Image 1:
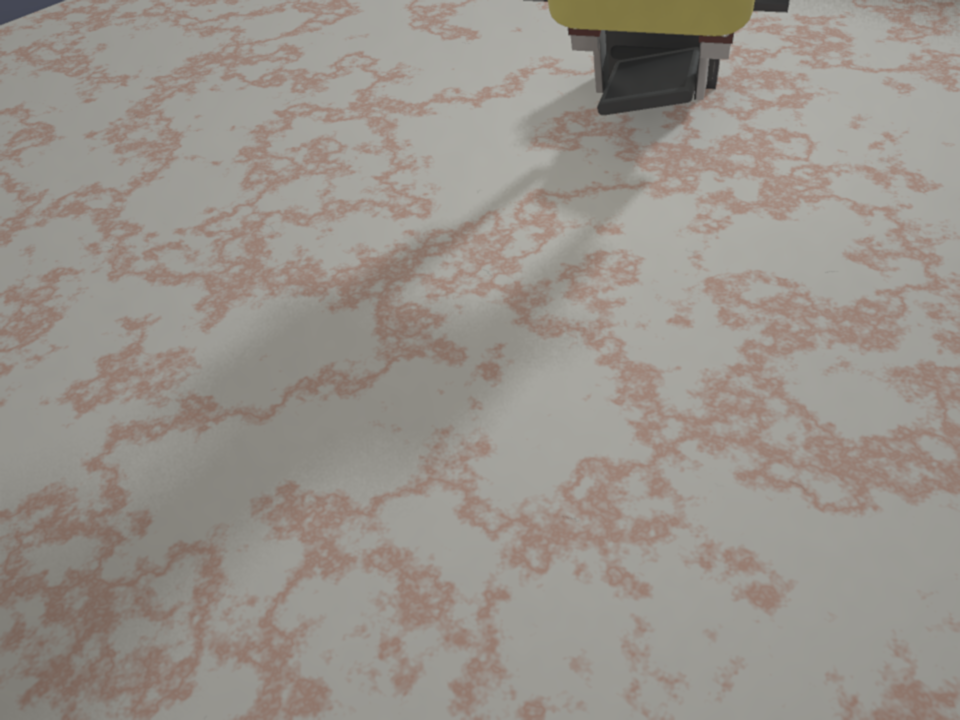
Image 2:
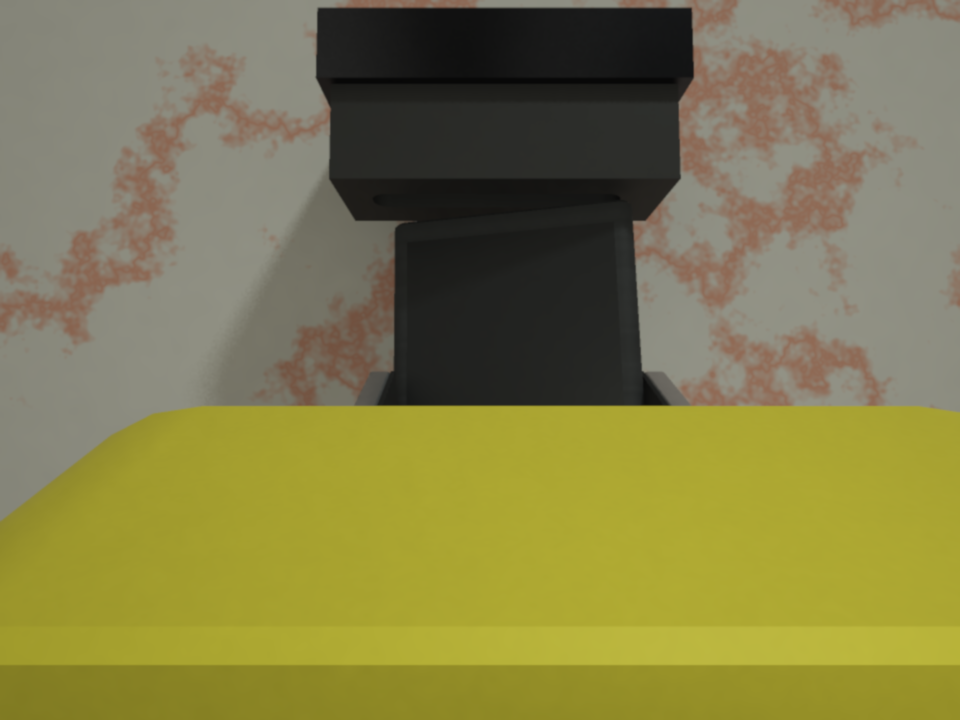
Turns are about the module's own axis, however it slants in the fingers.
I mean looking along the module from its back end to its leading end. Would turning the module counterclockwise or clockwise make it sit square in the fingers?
clockwise
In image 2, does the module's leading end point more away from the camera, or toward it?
away
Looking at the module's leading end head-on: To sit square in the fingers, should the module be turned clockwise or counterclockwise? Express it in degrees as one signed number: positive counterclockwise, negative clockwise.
13
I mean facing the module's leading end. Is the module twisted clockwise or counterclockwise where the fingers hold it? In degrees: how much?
13° clockwise
